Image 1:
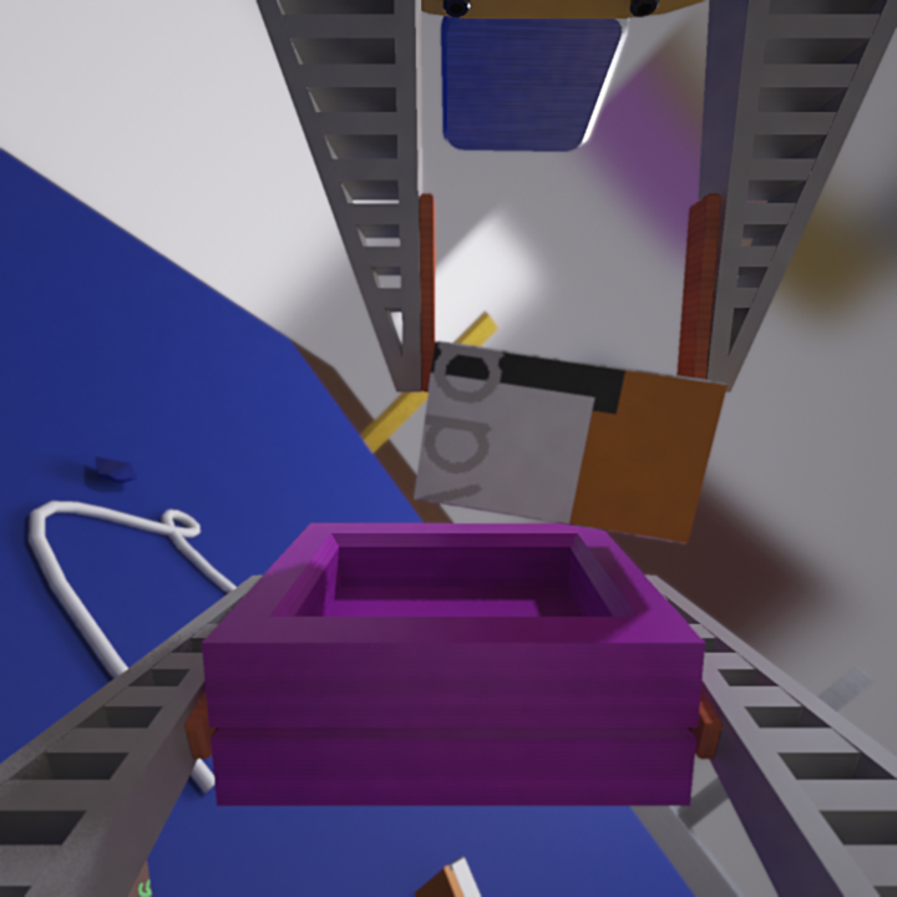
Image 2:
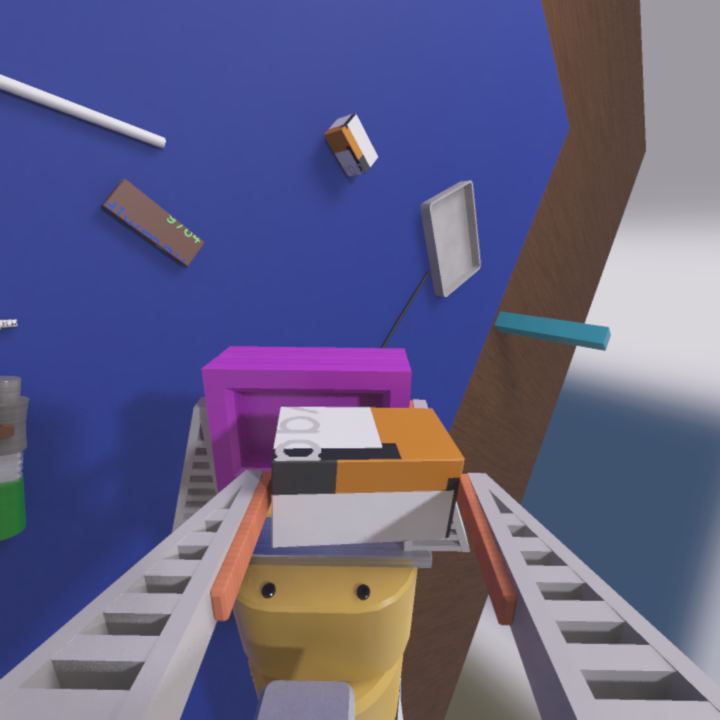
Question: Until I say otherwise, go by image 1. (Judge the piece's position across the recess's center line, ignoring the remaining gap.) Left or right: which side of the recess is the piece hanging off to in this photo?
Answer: right
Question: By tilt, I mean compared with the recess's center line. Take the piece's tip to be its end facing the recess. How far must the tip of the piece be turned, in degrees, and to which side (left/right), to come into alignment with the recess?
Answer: 8 degrees, right
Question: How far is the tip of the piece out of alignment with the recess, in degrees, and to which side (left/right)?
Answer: 8 degrees, left
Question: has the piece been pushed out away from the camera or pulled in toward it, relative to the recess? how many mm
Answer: pushed out away from the camera, 5.2 mm
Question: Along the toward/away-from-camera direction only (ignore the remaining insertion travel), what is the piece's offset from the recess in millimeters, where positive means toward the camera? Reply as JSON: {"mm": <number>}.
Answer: {"mm": -5.2}
